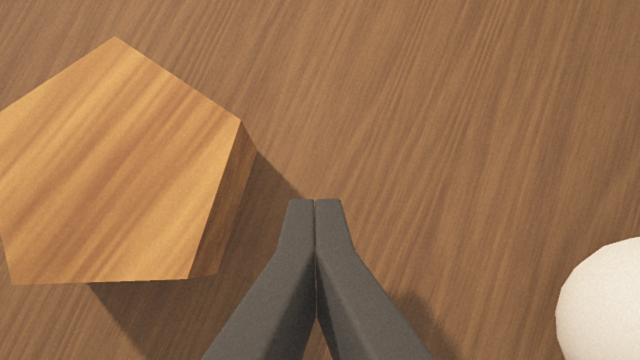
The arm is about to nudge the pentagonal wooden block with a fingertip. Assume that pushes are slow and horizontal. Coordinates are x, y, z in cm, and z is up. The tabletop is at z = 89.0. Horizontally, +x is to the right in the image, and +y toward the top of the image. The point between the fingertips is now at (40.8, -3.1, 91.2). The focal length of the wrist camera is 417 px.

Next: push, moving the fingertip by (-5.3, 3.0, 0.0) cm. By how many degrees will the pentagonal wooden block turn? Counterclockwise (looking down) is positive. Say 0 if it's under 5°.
15
